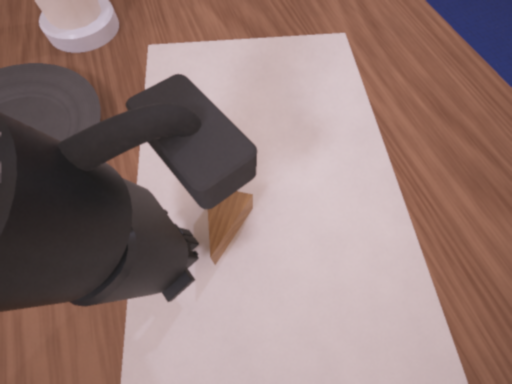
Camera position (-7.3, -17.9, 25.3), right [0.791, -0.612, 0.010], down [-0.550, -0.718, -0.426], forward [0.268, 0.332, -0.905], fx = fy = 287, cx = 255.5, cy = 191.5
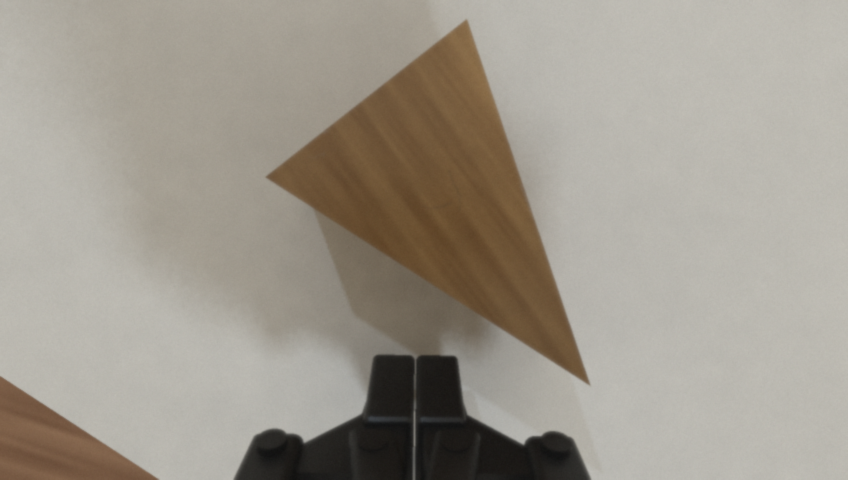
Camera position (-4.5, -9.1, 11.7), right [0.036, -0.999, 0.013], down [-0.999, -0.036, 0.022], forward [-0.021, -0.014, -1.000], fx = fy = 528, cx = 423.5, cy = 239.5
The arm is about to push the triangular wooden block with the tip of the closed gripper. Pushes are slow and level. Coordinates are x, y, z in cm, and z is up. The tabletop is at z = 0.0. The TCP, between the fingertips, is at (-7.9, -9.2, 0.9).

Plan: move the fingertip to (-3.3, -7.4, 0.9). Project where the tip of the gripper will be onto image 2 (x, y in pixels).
(334, 167)

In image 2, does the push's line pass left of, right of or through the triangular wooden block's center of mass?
Left of it

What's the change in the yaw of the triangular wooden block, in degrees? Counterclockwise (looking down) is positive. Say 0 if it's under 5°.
-19

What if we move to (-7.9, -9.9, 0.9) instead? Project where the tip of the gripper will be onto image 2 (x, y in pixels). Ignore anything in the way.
(448, 396)
